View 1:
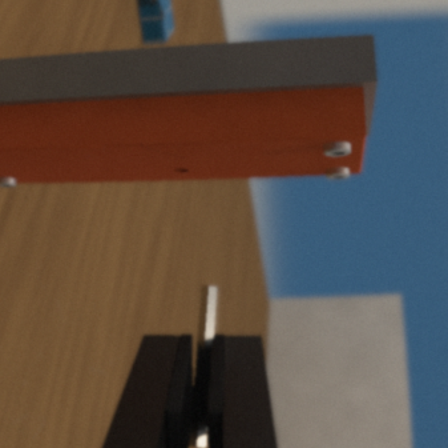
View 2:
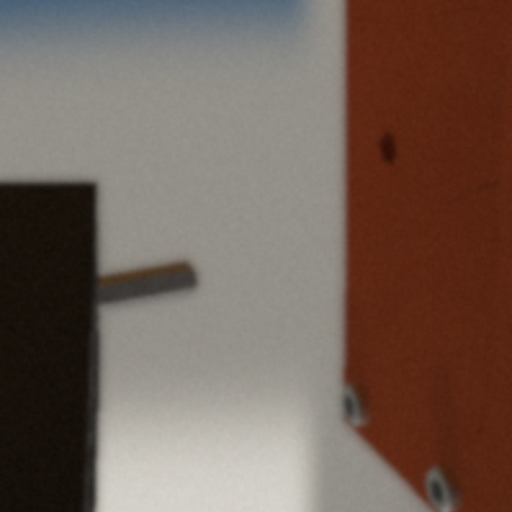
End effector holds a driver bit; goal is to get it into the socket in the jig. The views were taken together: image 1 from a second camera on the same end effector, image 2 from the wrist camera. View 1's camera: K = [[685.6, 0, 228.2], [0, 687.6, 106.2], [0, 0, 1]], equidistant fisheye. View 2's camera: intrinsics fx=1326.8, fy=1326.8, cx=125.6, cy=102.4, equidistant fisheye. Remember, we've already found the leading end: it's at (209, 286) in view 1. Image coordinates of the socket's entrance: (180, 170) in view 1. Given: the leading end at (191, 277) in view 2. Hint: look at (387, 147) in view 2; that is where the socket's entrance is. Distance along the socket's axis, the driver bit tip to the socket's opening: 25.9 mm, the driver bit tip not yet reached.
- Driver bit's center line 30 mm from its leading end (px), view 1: (198, 433)
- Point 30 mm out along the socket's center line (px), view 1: (178, 307)
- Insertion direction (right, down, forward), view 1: [0.00, -0.95, 0.31]
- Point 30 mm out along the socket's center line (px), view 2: (127, 188)
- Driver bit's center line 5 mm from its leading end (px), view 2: (146, 285)
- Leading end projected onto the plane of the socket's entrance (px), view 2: (416, 235)
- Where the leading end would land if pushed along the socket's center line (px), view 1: (210, 162)

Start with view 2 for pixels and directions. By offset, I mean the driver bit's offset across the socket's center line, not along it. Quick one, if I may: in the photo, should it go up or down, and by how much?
Up, 10.0 mm

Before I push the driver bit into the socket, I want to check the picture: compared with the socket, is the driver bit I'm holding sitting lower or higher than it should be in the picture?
lower

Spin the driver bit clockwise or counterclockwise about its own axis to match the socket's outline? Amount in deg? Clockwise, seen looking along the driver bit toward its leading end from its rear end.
Can't tell exactly from this view: probably between 5° counterclockwise and 36° counterclockwise. A closer look or another angle would help.

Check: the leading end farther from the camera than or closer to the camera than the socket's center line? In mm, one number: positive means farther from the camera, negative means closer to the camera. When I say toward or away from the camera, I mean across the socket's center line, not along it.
-3.1

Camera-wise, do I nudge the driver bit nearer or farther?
farther

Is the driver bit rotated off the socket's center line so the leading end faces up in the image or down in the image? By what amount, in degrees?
0°

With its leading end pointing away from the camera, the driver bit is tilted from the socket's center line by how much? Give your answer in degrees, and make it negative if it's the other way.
7

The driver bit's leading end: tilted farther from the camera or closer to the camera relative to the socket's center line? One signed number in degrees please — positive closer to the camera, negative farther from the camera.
-7

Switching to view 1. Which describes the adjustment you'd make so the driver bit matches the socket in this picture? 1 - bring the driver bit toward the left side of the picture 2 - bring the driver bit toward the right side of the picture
1

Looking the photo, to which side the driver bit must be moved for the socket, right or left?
Left

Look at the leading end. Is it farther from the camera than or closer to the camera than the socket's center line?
Closer

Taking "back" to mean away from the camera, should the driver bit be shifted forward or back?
back
